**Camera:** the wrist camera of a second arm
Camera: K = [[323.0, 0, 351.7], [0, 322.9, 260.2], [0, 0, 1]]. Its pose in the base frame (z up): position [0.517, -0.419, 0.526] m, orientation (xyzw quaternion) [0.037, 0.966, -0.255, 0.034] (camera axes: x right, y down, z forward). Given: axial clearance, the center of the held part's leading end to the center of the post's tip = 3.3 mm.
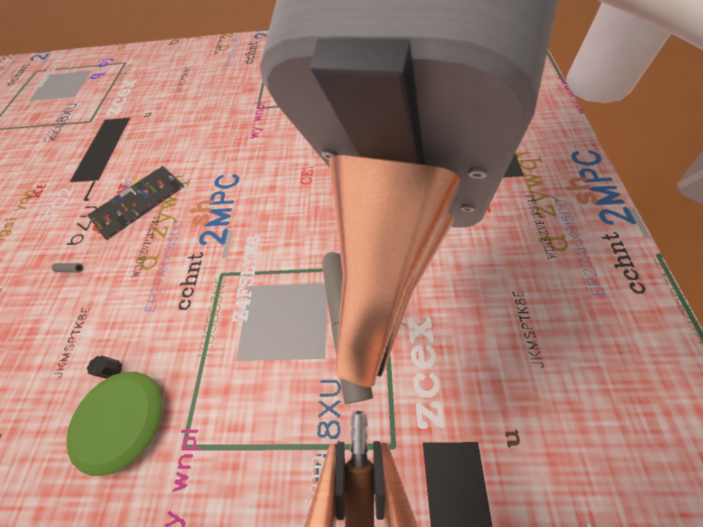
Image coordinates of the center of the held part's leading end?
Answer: (359, 401)
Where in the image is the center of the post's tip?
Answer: (359, 412)
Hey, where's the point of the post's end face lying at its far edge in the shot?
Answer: (359, 410)
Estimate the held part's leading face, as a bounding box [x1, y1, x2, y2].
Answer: [344, 398, 373, 404]
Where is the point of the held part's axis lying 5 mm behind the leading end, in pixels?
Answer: (355, 384)
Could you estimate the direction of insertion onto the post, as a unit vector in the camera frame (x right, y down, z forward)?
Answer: [0.00, 0.99, -0.13]
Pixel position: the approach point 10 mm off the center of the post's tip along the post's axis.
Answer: (358, 379)
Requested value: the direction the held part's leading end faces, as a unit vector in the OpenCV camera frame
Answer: [0.19, 0.89, -0.41]
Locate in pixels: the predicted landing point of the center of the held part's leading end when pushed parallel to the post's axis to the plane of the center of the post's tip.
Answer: (359, 412)
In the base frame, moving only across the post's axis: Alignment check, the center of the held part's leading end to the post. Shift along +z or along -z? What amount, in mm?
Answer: 0 mm
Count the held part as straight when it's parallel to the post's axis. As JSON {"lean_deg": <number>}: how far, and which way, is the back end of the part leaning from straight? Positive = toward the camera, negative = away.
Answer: {"lean_deg": -17.0}
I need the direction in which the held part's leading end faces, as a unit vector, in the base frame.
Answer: [-0.13, 0.99, -0.10]
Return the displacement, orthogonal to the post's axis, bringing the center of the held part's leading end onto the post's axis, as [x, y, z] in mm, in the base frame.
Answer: [0.0, 0.1, 0.1]
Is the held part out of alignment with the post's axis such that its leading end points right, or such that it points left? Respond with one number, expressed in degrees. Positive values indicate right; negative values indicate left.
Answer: 11.1
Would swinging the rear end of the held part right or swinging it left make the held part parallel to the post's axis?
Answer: Right
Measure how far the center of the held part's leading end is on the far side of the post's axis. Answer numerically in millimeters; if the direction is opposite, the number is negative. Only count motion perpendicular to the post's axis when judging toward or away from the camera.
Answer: 0
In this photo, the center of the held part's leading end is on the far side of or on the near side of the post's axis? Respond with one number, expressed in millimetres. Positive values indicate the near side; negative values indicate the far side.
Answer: 0
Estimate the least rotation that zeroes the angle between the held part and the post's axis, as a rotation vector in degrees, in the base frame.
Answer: [-16, -3, -11]
